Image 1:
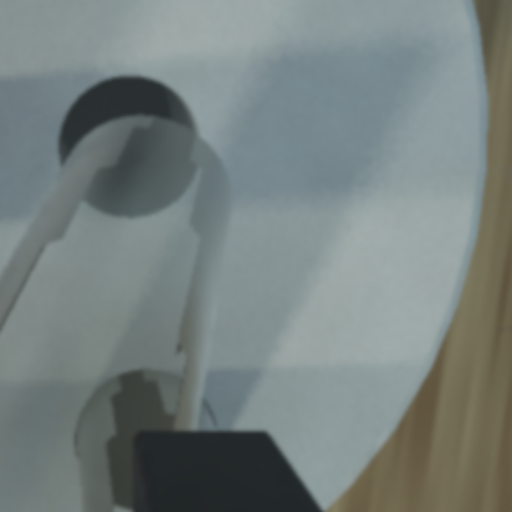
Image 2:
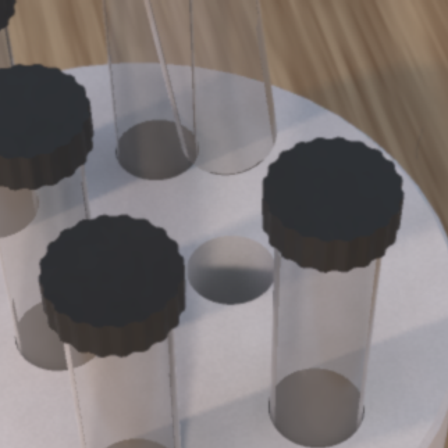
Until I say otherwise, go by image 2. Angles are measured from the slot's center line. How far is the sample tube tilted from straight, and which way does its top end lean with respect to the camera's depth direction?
12 degrees, top end toward the camera
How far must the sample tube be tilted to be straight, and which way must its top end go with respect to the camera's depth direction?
12 degrees, top end away from the camera
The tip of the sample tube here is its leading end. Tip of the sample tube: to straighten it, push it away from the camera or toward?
Toward
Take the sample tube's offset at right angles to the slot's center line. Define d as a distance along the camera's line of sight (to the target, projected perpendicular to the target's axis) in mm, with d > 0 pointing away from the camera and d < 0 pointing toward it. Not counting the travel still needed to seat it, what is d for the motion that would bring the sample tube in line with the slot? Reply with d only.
1.0
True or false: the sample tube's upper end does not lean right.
true
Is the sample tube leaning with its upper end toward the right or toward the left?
Its upper end is leaning toward the left.
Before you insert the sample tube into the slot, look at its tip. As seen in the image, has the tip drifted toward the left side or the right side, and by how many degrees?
The right side, 6 degrees
